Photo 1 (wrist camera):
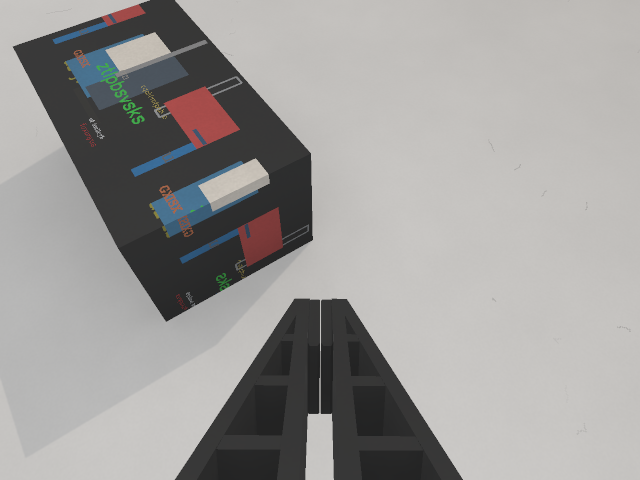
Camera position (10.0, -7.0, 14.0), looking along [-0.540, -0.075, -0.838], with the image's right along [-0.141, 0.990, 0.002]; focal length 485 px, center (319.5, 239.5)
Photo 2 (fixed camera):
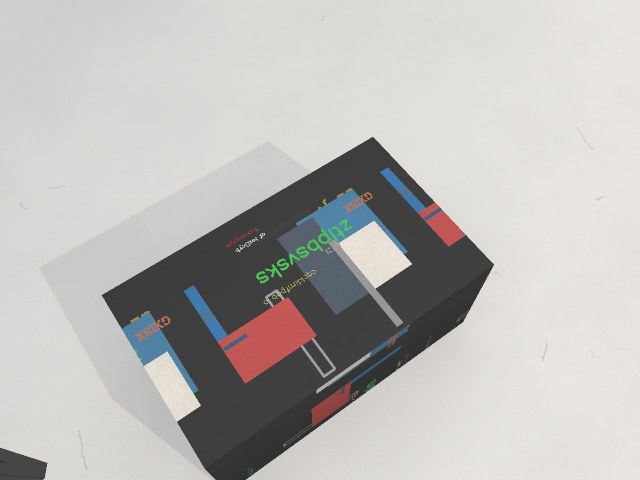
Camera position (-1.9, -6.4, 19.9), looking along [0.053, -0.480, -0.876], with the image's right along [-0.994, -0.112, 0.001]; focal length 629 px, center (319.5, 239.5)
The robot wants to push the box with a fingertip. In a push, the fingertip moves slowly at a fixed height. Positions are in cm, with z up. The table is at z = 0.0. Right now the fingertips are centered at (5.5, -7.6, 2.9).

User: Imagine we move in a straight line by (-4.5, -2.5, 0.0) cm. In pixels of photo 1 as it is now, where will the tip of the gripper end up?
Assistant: (258, 178)

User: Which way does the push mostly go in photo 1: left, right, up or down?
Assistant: up

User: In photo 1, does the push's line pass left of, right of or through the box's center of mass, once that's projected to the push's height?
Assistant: Right of it

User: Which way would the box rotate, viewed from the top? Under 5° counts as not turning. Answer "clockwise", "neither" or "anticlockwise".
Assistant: anticlockwise

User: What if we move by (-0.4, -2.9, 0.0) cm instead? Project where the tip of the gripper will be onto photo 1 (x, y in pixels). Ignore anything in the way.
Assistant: (207, 300)

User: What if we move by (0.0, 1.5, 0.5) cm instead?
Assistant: (384, 330)

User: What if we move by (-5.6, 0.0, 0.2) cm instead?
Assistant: (346, 156)

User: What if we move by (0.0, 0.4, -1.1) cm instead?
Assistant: (334, 348)

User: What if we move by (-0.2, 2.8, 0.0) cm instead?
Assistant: (434, 338)

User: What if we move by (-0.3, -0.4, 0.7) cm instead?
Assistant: (304, 303)
